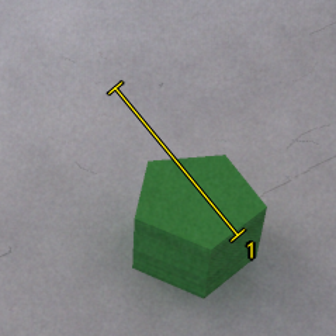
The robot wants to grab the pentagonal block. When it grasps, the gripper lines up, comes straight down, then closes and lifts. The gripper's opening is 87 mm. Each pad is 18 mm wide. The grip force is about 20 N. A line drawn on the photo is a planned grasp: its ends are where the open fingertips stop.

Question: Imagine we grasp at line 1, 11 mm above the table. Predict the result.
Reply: A finger hits the pentagonal block on the way in.
